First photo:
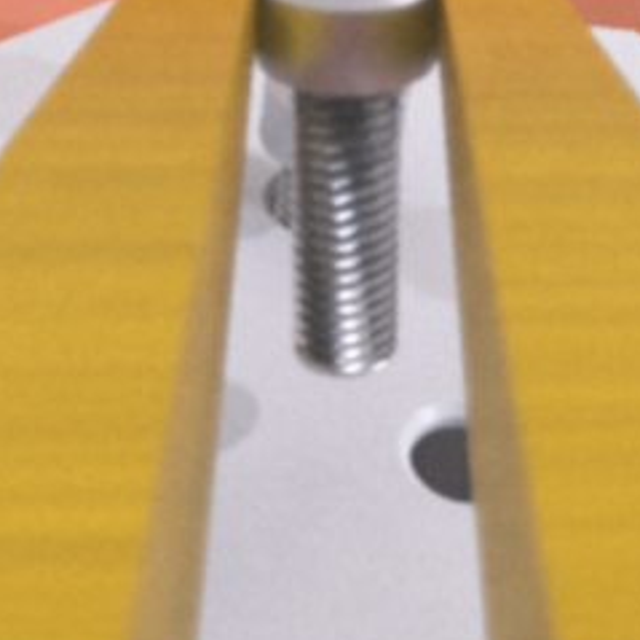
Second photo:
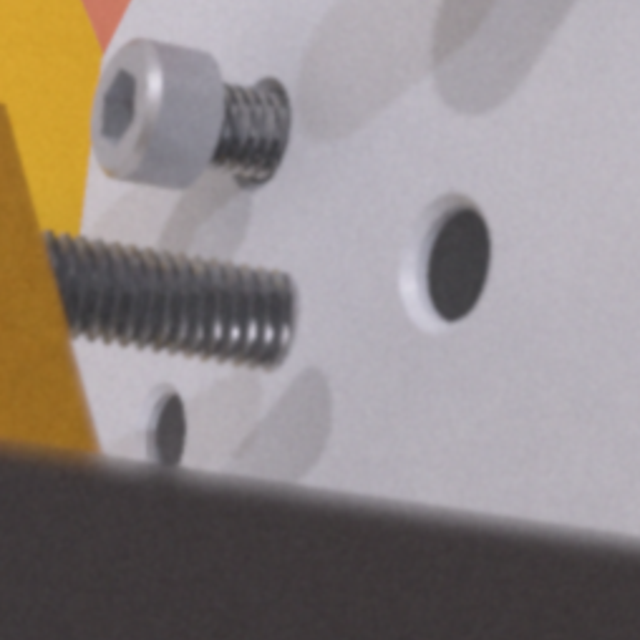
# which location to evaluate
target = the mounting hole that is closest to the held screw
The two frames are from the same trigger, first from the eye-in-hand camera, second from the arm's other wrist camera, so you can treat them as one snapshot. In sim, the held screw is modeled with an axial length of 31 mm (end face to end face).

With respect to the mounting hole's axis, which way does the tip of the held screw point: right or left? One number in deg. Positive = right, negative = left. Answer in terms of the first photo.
8
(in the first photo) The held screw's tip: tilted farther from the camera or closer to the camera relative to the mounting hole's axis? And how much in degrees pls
8 deg closer
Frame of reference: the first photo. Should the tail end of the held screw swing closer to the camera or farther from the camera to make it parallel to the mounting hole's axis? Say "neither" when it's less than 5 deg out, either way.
closer
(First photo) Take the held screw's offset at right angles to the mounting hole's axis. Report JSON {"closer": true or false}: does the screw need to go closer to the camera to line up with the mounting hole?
{"closer": true}
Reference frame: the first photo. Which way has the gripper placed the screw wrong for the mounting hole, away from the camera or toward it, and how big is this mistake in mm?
Away from the camera, 0.7 mm.
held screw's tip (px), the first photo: x=344, y=348
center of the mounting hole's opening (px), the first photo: x=466, y=451
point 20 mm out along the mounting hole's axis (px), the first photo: x=511, y=254
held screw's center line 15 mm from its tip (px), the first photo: x=346, y=170
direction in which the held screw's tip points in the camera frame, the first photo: [-0.05, 0.91, 0.41]
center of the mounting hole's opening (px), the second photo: x=443, y=263
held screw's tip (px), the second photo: x=280, y=322
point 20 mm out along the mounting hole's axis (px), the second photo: x=203, y=223
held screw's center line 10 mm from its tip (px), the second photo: x=155, y=300
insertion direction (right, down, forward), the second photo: [0.92, 0.12, 0.37]
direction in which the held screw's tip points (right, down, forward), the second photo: [0.97, 0.16, 0.17]
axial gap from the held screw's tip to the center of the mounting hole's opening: 7.5 mm
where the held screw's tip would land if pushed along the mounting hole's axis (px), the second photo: x=362, y=334
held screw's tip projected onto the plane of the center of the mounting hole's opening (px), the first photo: x=333, y=419
